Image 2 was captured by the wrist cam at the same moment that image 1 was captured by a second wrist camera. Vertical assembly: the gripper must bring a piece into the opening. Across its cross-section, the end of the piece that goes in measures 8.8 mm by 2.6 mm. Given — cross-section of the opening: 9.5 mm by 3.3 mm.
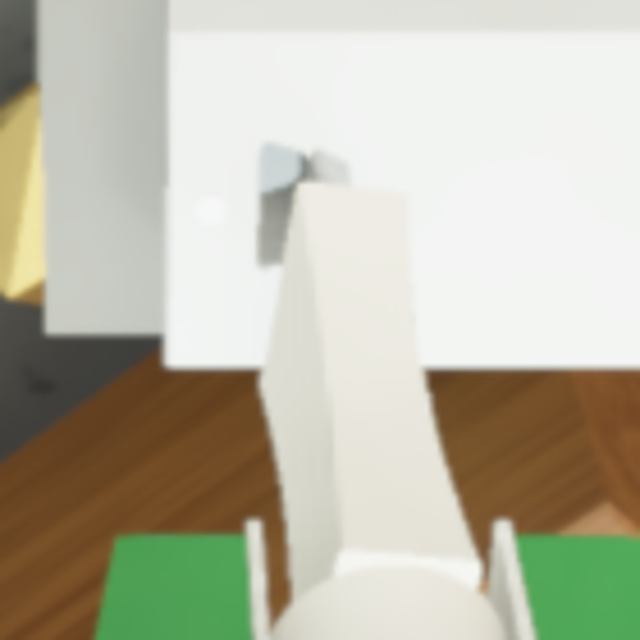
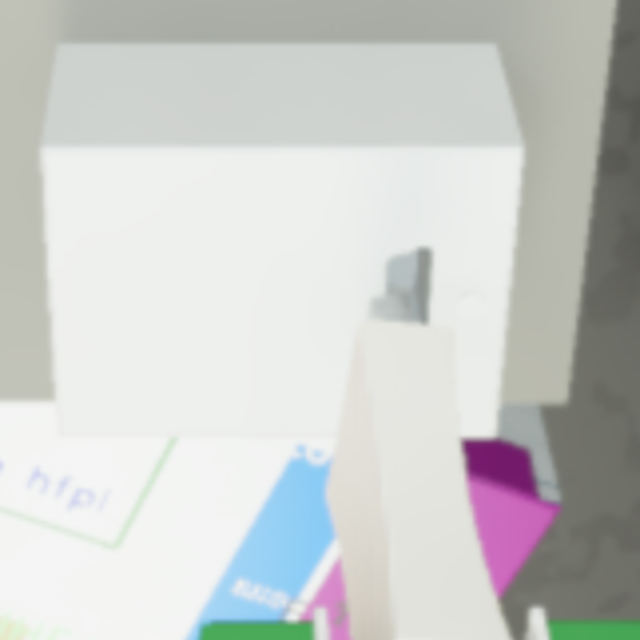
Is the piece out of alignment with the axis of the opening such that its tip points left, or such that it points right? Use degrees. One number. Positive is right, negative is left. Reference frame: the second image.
0

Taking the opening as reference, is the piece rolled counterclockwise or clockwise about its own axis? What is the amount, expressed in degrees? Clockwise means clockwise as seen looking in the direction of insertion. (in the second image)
7 deg clockwise

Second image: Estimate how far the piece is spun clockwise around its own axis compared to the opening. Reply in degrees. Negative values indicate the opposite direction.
7

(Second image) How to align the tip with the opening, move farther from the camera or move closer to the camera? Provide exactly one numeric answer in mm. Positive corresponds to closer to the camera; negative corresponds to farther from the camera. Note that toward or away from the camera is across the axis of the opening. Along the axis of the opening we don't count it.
1

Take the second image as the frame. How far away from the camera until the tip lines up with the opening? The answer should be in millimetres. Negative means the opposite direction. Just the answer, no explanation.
-1
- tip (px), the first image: (321, 205)
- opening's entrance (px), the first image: (283, 207)
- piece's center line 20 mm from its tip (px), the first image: (347, 403)
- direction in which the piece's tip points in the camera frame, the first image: [0.00, -0.53, 0.85]
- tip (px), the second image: (378, 338)
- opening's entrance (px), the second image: (407, 303)
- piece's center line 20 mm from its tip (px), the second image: (400, 511)
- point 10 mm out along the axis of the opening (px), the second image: (419, 383)
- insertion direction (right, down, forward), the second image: [0.00, -0.55, 0.84]
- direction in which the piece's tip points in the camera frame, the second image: [0.00, -0.53, 0.85]
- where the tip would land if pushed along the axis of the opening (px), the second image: (376, 321)
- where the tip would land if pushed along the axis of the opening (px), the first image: (318, 186)
